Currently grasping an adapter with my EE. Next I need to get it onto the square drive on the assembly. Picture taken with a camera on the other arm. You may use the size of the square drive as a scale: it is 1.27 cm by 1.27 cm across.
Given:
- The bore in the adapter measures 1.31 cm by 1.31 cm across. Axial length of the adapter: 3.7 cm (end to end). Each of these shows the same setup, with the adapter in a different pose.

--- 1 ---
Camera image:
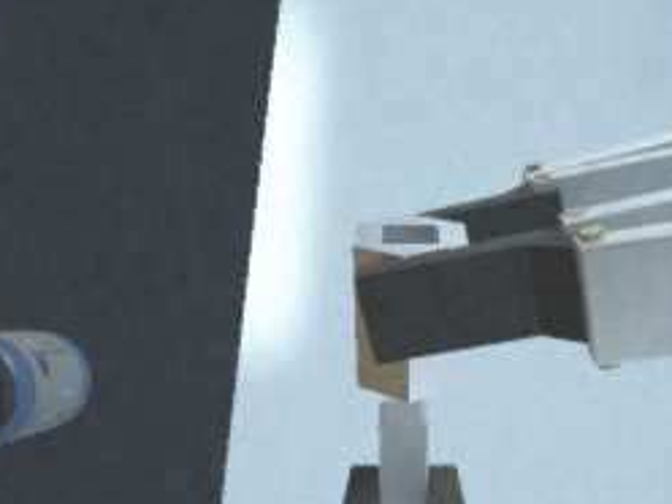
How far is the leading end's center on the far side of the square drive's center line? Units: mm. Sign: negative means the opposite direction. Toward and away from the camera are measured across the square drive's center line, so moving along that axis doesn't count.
0.0
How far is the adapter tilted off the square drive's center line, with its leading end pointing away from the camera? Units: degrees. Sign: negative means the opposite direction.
5
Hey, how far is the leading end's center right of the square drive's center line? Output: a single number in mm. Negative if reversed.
1.5
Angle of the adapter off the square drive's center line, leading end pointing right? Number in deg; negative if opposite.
0
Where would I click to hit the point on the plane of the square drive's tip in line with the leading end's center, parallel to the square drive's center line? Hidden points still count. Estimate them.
(409, 408)
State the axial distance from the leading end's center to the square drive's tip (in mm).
10.1 mm

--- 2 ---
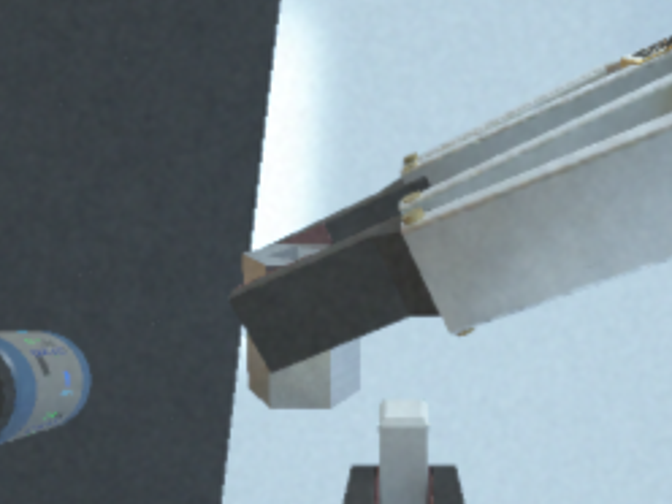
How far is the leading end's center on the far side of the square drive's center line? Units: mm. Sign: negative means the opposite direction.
8.3
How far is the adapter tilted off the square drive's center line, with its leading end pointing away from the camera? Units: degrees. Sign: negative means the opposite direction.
-4
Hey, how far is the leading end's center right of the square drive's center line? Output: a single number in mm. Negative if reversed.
-25.7
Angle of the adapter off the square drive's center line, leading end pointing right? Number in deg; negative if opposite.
-2
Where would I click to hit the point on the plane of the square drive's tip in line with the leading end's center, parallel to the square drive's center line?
(304, 396)
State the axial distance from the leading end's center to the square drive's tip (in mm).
1.9 mm
